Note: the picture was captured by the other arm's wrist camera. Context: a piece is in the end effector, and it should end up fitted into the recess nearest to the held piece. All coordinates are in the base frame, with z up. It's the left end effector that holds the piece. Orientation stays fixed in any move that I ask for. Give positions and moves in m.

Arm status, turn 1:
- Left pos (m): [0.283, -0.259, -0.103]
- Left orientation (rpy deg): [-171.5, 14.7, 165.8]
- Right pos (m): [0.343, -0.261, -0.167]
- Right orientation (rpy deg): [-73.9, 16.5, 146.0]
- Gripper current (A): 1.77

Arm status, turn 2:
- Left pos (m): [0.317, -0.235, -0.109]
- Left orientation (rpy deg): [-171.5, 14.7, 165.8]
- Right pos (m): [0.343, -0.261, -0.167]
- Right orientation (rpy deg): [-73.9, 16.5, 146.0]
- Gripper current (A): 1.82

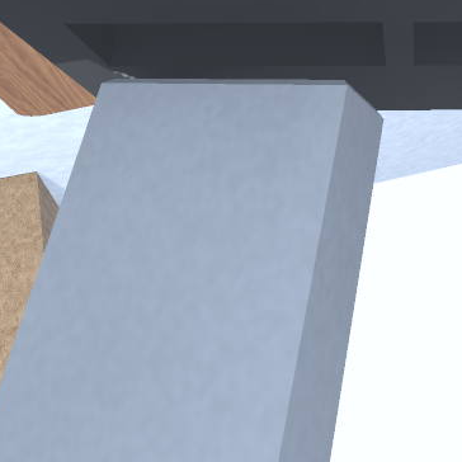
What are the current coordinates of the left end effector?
[0.317, -0.235, -0.109]
